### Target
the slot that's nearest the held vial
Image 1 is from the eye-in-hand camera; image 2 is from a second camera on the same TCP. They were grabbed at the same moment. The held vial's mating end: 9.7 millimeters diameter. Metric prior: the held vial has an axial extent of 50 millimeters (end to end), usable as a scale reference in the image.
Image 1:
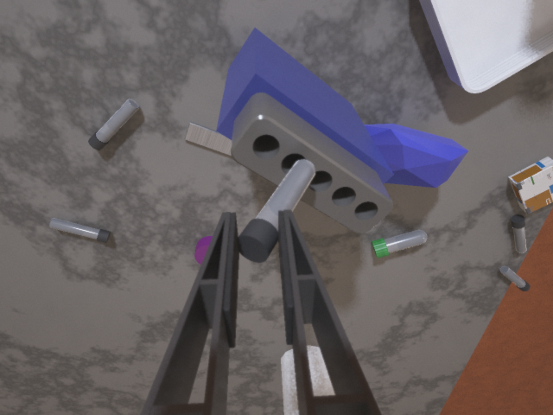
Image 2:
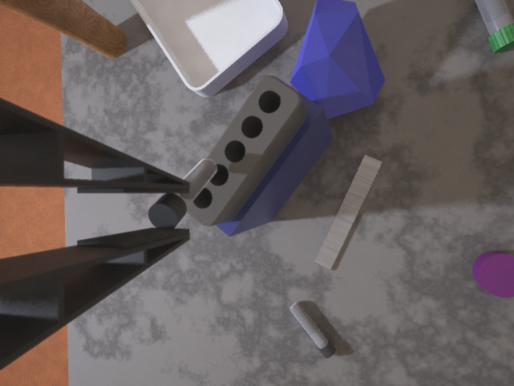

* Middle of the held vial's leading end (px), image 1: (305, 168)
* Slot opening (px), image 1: (294, 164)
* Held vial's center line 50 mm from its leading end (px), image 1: (252, 248)
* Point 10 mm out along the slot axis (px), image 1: (296, 177)
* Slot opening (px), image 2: (218, 175)
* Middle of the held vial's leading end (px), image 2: (208, 166)
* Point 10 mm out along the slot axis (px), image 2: (210, 174)
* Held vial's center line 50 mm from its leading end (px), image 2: (163, 217)
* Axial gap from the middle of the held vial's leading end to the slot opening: 7 mm
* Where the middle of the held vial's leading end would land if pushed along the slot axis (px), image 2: (214, 167)
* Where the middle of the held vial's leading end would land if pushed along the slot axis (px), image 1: (303, 160)
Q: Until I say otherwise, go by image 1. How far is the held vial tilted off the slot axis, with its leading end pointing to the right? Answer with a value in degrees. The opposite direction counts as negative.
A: 26.5
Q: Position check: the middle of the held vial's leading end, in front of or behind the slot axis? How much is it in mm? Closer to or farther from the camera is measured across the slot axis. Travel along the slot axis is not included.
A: In front, 1 mm
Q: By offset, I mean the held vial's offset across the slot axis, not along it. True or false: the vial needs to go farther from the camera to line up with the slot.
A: True
